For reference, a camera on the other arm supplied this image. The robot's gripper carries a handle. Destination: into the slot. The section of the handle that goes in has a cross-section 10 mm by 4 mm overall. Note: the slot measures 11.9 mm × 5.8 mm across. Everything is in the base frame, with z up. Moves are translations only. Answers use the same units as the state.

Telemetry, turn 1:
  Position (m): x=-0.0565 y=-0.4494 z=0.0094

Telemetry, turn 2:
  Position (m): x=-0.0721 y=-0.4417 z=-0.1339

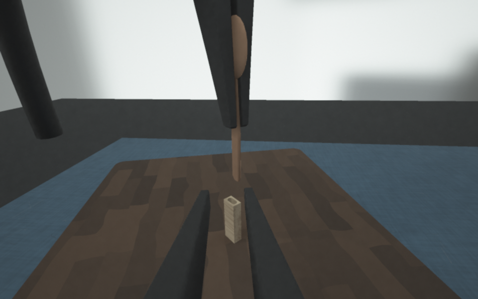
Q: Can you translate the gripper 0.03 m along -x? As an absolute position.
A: x=-0.1021 y=-0.4417 z=-0.1339

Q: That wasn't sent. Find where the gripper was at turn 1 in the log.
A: x=-0.0565 y=-0.4494 z=0.0094
